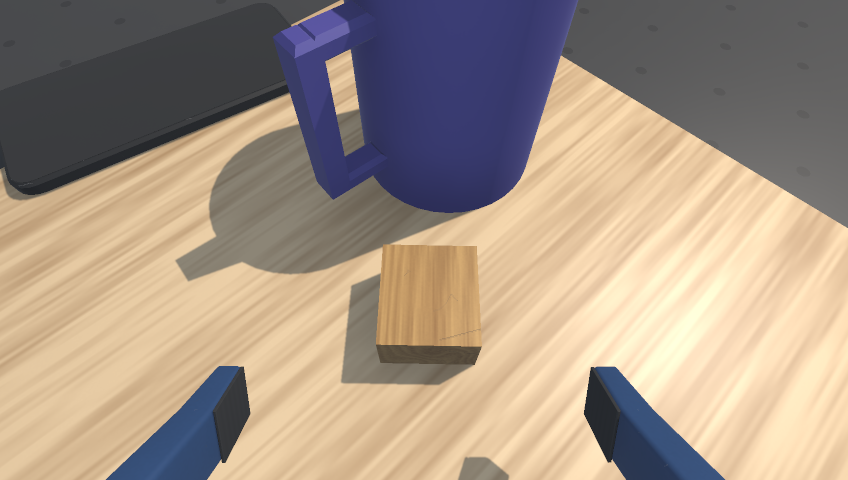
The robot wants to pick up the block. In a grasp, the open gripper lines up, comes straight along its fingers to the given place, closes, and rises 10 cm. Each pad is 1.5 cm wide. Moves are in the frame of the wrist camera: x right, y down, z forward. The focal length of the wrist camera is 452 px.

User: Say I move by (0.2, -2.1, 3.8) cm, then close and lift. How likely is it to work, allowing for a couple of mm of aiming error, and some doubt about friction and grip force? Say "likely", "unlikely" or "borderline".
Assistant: likely
